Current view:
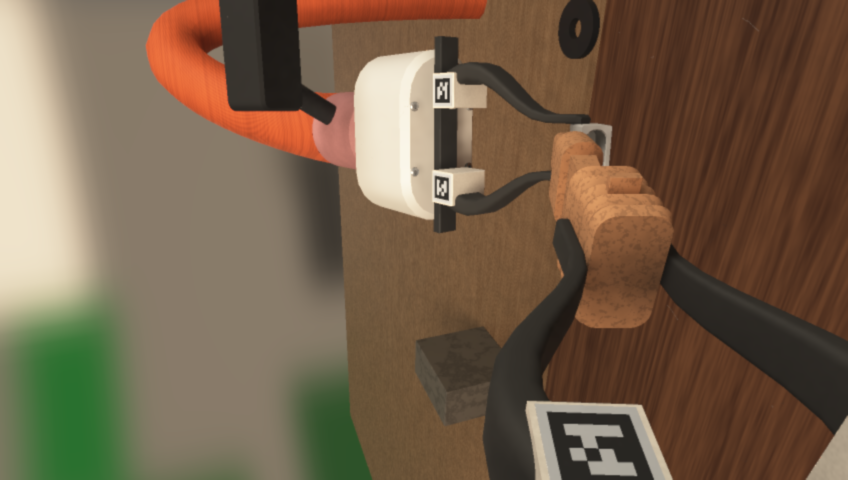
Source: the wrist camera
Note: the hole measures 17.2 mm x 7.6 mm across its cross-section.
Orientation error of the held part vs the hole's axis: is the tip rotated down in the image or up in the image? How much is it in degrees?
up, 17°

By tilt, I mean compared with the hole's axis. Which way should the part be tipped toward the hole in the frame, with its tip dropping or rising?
dropping

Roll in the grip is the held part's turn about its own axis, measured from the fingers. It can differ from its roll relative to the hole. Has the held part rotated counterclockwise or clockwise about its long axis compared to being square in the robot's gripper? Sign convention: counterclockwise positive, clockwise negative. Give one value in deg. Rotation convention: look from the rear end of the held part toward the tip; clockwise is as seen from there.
+2

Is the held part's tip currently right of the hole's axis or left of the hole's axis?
left

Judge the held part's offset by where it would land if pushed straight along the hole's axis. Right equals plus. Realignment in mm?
15.1 mm

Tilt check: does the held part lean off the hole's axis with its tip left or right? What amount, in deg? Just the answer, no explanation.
left, 3°

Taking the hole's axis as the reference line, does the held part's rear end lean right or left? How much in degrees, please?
right, 3°

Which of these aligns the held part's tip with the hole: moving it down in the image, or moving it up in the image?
down

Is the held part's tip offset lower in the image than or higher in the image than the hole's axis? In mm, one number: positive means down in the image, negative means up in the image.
-1.4

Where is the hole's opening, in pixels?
(595, 153)

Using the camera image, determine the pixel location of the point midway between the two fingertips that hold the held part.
(602, 230)

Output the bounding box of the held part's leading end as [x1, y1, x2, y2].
[550, 132, 568, 168]

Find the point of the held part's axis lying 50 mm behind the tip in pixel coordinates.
(593, 217)

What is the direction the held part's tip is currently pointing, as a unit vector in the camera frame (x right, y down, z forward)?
[0.02, -0.52, 0.85]

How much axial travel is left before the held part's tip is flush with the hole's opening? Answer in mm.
Can't tell exactly from nearly end-on: probably 4 to 27 mm. A side view would help.

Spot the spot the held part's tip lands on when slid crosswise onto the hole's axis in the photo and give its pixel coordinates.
(601, 155)

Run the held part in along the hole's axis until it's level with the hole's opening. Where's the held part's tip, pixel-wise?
(555, 149)

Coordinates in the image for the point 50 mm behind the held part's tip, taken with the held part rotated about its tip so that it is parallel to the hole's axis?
(590, 167)
